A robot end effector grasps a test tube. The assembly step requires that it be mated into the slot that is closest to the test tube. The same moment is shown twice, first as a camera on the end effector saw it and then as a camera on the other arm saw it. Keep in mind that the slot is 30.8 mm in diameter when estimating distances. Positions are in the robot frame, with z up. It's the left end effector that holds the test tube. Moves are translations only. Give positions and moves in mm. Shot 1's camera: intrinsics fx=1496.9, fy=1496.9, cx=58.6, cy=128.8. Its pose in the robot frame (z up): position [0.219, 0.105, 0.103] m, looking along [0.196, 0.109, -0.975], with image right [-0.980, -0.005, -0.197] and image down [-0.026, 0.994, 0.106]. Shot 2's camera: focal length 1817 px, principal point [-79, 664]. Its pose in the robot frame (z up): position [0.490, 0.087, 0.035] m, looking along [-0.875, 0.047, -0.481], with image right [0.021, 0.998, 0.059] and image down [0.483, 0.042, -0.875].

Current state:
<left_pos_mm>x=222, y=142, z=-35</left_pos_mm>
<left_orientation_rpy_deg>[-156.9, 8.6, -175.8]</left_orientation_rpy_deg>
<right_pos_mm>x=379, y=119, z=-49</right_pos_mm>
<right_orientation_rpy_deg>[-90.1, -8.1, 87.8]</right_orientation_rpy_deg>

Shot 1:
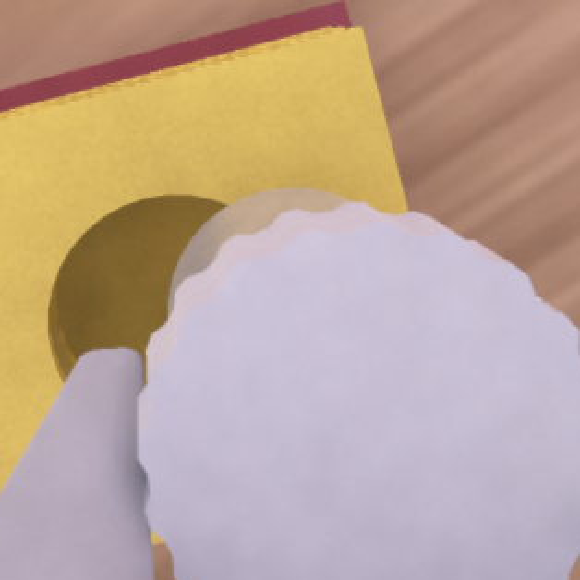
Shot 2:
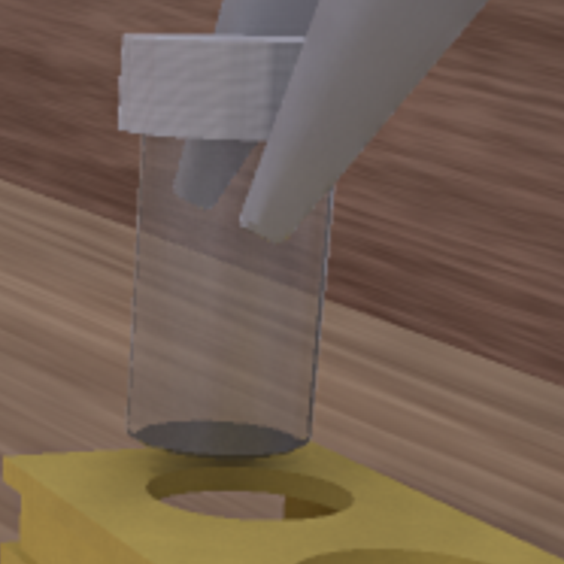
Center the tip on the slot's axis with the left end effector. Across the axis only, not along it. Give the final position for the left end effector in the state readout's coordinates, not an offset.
x=235, y=145, z=-33
